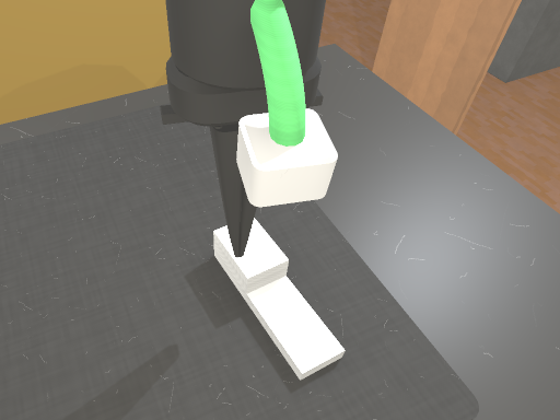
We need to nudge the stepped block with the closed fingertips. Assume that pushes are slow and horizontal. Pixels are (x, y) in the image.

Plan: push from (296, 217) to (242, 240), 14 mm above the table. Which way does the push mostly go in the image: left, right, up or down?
left

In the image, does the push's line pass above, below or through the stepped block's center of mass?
Above it

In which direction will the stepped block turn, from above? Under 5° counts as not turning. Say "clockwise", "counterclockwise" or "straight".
counterclockwise
